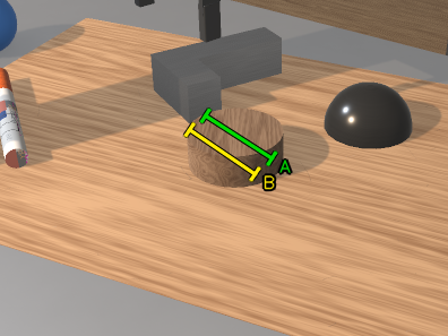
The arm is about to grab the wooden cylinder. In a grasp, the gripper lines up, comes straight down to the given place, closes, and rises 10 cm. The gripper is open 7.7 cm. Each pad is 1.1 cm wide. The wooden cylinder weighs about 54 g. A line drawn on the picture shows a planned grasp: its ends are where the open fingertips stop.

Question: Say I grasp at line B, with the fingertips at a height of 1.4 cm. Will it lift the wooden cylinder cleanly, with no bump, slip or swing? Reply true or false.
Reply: true
